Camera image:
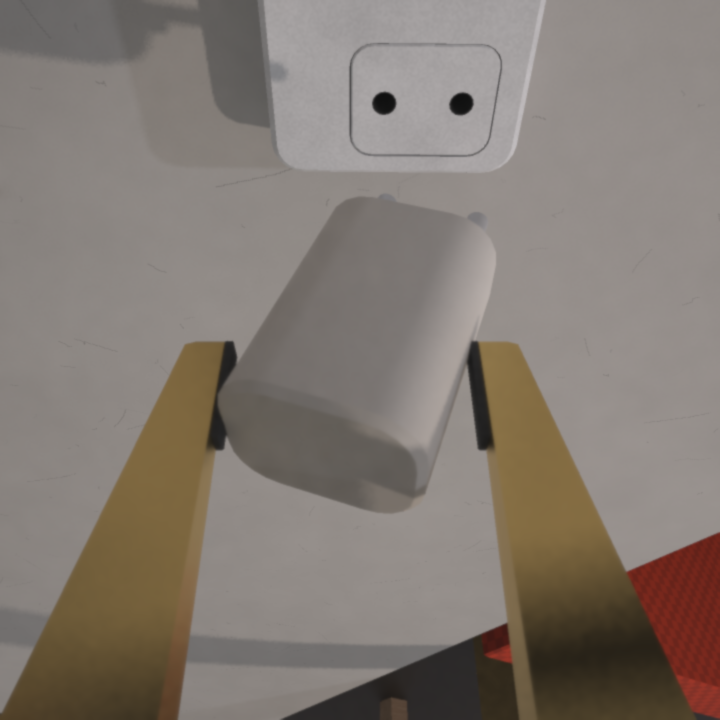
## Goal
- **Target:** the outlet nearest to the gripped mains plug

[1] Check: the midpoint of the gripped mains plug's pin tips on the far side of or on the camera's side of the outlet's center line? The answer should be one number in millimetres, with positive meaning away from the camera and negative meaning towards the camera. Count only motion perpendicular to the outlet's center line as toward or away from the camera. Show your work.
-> Tip at (432, 210), outlet at (422, 103)
Gap along the axis ≈ 42.7 mm
Pushed straight in, it lands at (419, 108)
Its miss has a component of 3.6 px away from the camera
Scale that way ≈ 3.83 px/mm
Offset = 3.6 / 3.83 = 0.9 mm
So: 0.9
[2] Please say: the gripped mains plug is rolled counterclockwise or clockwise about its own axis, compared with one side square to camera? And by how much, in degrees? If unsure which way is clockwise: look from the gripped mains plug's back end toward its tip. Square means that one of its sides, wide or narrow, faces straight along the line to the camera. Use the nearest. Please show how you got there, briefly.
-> Across its tip, its midline runs from (378, 199) to (488, 221)
Square to the camera, that would run from (380, 186) to (483, 234)
So it's rolled about 16° counterclockwise
So: Counterclockwise, 16°
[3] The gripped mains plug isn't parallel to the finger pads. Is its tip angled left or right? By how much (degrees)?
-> Right, 19°
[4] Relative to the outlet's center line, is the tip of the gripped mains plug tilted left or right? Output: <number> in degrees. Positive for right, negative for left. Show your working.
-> Tip at (432, 210)
50 mm back along its center line: (348, 390)
If it were straight, that would be at (456, 403)
The difference has a component of 105.5 px left
At about 6.43 px/mm, that's 105.5 / 6.43 = 16.4 mm
Its back end leans asin(16.4 / 50) = 19° that way, so its tip points right
So: 19
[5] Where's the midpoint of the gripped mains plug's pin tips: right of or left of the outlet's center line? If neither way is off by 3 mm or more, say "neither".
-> neither
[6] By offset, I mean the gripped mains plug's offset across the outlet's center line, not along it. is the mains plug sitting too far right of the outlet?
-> no
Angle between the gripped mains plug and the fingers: 20°
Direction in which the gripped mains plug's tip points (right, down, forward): [0.33, -0.71, 0.62]
